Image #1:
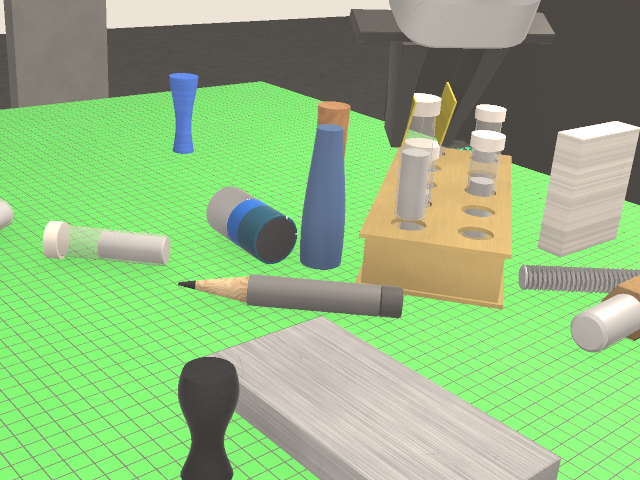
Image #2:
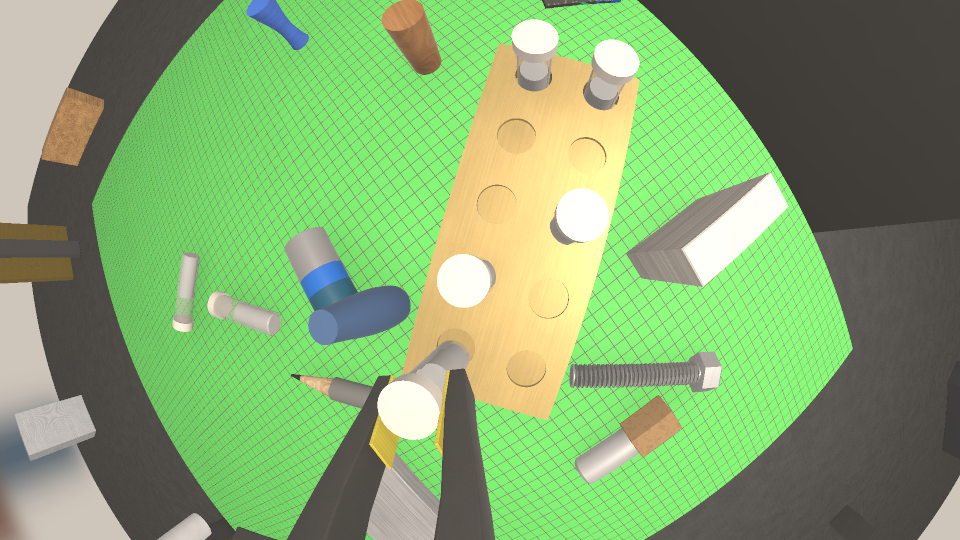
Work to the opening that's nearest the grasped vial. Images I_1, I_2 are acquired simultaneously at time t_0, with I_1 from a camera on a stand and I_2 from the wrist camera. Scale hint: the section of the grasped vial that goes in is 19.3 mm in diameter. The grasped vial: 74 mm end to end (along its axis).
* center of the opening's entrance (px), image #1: (408, 224)
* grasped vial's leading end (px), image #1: (409, 216)
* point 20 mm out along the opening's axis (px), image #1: (412, 193)
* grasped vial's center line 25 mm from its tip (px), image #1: (413, 177)
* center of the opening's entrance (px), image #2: (455, 347)
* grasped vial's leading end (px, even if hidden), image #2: (452, 356)
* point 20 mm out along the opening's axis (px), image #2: (448, 356)
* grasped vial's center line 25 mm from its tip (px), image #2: (441, 370)
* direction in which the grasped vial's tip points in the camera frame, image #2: [0.14, -0.02, 0.99]
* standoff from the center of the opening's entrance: 6.4 mm
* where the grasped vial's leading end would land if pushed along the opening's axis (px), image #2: (454, 353)
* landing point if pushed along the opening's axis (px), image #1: (408, 226)
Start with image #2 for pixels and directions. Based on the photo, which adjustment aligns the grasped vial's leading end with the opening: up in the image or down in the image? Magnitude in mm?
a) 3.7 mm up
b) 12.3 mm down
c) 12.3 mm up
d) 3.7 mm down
a
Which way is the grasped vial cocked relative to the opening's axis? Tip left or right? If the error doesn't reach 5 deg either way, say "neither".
neither
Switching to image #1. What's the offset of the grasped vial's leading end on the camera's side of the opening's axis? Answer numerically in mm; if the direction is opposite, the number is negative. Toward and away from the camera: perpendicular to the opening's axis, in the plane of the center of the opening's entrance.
3.8
